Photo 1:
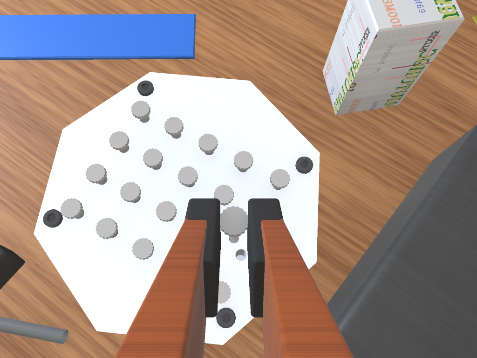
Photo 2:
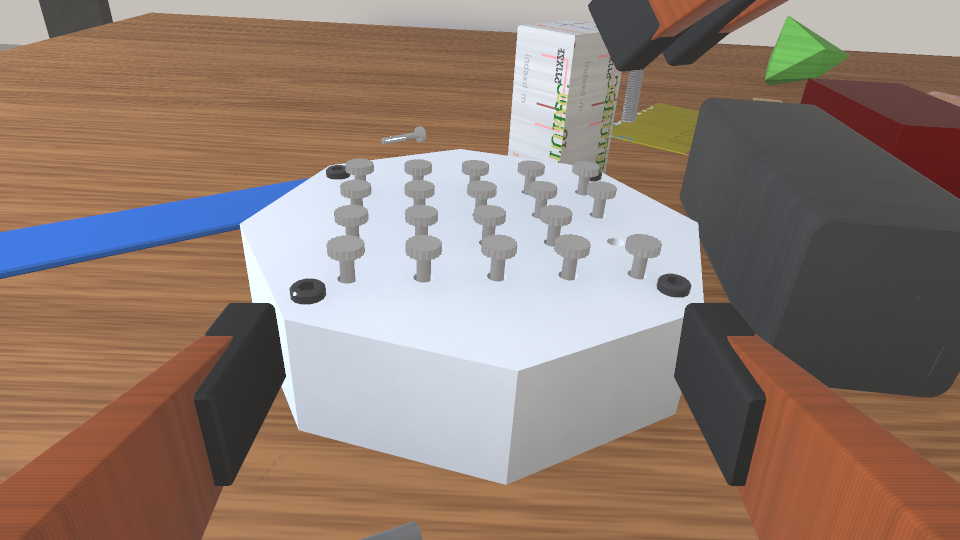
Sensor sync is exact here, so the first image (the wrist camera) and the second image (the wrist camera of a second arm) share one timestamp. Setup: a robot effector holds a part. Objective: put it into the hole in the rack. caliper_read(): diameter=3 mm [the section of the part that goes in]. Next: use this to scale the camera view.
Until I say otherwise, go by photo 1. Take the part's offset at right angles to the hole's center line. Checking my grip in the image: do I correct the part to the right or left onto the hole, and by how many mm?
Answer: Right, 3 mm

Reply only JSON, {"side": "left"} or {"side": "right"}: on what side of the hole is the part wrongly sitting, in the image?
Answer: {"side": "left"}
